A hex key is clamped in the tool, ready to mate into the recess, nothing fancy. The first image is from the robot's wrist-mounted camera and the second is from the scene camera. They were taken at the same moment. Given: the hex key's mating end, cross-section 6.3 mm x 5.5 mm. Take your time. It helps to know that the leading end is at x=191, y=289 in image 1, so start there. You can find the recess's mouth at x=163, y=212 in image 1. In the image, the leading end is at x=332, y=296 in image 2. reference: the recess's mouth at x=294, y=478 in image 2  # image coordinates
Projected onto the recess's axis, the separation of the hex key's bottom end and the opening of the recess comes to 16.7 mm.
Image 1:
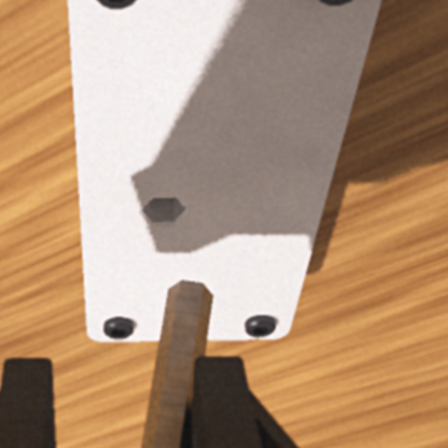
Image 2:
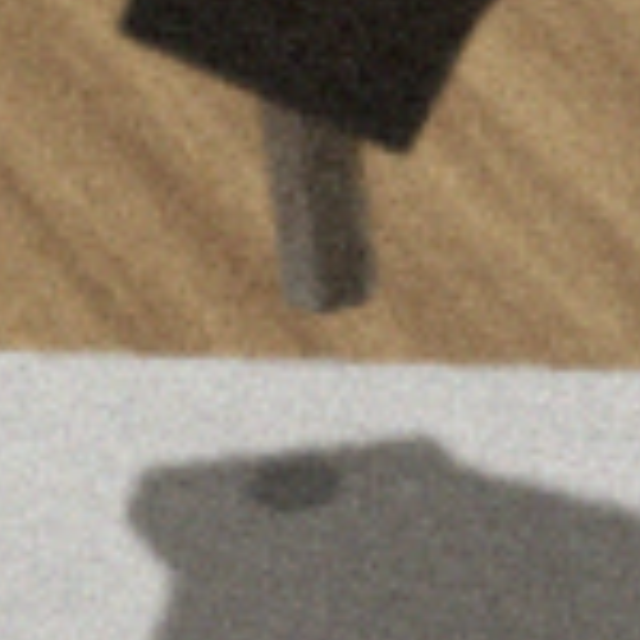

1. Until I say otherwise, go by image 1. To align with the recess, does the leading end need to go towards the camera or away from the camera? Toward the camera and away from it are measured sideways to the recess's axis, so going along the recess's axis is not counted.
away
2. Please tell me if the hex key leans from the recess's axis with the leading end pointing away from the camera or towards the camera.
towards
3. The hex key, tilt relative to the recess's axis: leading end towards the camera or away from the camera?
towards
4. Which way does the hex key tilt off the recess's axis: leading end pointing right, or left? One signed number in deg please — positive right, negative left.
11
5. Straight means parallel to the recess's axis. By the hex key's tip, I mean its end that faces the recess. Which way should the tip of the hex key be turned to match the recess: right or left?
Left
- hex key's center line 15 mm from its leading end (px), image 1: x=175, y=389
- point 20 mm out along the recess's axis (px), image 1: x=168, y=327
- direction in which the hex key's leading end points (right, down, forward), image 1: [0.17, -0.90, 0.40]
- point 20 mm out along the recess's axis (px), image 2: x=268, y=224
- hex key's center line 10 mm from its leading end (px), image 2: x=313, y=151
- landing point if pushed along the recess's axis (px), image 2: x=353, y=509
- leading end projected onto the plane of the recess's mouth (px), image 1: x=185, y=192
